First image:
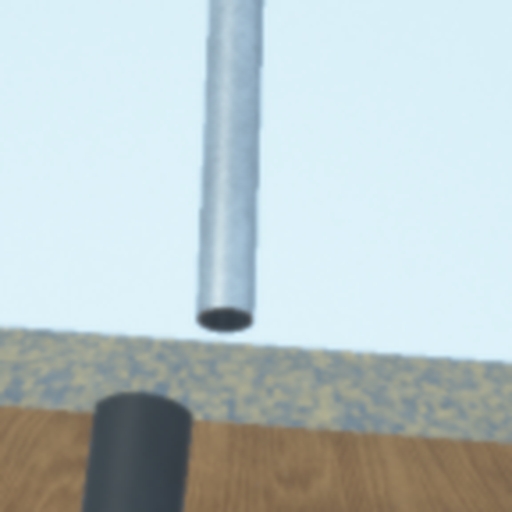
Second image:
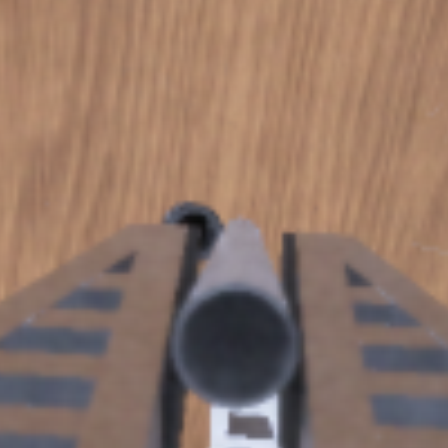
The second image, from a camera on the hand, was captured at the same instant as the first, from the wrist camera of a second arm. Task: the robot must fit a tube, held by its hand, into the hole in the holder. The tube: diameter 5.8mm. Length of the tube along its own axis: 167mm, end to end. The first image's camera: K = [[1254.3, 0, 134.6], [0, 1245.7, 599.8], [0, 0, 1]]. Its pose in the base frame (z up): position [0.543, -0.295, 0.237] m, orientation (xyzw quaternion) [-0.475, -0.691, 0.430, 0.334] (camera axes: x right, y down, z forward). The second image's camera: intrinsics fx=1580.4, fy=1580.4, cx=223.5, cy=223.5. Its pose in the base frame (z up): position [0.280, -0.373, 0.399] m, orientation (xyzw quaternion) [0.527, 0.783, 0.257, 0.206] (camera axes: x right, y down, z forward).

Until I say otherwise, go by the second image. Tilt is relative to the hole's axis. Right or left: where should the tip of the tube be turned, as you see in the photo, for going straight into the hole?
left
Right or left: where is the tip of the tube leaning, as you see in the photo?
right
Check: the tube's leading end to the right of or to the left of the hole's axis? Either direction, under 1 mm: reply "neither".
right
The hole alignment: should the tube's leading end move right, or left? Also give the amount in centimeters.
left, 0.68 cm
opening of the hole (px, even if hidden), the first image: [144, 410]
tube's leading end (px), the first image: [225, 320]
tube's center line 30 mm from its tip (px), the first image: [234, 54]
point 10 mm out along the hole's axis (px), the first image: [155, 316]
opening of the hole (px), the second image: [194, 233]
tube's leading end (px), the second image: [241, 237]
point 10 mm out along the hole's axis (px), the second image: [196, 235]
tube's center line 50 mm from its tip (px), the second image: [240, 249]
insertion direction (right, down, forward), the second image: [-0.05, -0.02, 1.00]
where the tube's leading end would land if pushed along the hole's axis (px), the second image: [237, 235]
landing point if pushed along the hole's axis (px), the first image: [214, 419]
